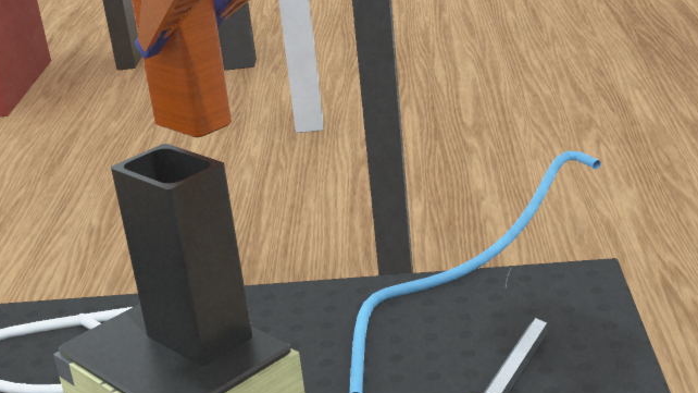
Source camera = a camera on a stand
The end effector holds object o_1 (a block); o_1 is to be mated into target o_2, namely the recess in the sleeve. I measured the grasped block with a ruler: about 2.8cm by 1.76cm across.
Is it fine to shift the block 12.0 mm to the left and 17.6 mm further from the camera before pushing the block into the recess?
Not yet. That move goes the wrong way. Shift the block 12.0 mm to the left and 17.6 mm nearer to the camera. Then push it straight in.

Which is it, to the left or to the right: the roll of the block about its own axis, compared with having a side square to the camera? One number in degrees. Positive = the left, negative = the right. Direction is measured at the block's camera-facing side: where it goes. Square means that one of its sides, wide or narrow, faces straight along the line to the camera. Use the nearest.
-34
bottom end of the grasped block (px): (193, 124)
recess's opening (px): (166, 165)
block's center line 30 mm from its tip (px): (179, 44)
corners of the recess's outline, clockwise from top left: (118, 166), (163, 146), (216, 164), (169, 185)
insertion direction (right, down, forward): [0.15, 0.87, 0.47]
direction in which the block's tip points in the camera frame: [0.14, 0.87, 0.47]
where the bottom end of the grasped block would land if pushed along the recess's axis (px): (196, 141)
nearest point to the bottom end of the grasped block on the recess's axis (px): (163, 147)
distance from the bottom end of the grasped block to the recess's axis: 21.3 mm
